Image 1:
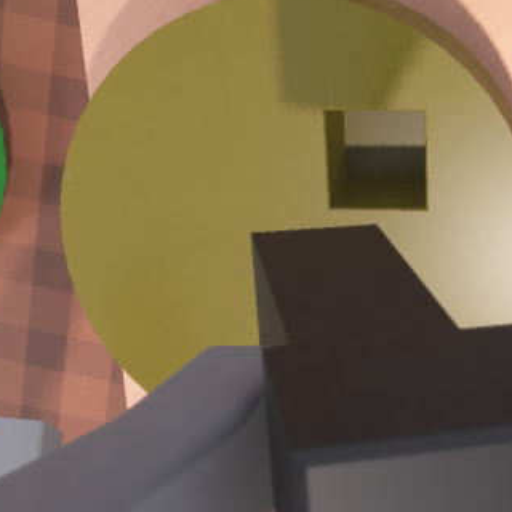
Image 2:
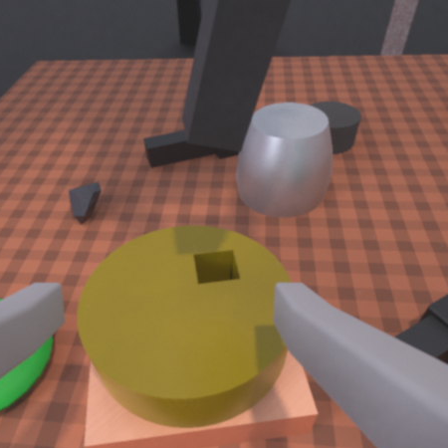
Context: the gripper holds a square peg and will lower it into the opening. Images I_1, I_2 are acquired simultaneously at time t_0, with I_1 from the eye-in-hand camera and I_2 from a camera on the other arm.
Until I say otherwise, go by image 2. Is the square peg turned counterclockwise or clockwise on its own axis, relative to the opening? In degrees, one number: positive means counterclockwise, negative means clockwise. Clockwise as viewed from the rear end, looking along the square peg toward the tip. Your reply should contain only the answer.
0.2

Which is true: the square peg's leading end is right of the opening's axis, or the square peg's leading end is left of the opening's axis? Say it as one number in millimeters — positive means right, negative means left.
0
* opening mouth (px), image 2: (216, 265)

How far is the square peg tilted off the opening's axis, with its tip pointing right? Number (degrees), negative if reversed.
-16.2

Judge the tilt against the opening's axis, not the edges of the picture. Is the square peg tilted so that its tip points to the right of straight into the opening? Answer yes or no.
no
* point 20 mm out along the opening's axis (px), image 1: (364, 183)
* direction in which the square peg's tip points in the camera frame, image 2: [-0.23, 0.67, 0.70]
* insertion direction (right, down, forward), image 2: [0.05, 0.65, 0.76]
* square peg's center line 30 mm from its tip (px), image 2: (237, 30)
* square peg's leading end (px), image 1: (318, 288)
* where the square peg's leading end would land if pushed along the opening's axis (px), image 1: (371, 184)

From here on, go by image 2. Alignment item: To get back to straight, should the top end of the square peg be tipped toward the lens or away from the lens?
The top end should be tipped 3.2° toward the lens.

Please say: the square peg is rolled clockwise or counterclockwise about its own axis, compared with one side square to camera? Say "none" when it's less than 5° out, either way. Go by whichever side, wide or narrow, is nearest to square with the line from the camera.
counterclockwise
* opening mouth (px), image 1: (376, 160)
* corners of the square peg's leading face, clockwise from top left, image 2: (181, 117), (231, 126), (241, 151), (187, 143)
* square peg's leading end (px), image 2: (210, 134)
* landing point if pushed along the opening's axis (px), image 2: (215, 273)

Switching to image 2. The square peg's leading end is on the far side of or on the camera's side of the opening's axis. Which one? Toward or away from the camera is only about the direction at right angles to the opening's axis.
camera's side

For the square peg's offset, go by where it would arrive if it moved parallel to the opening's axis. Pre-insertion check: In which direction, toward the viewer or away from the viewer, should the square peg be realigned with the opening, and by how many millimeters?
Away from the viewer, 5 mm
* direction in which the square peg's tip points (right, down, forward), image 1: [-0.28, -0.33, 0.90]
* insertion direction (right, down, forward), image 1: [0.00, -0.36, 0.93]
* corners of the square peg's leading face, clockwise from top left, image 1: (250, 232), (376, 223), (381, 340), (260, 352)
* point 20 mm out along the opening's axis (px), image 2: (215, 233)

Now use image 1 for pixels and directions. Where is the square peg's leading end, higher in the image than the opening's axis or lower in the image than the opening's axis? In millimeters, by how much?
lower, 5 mm

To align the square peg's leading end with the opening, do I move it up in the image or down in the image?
up
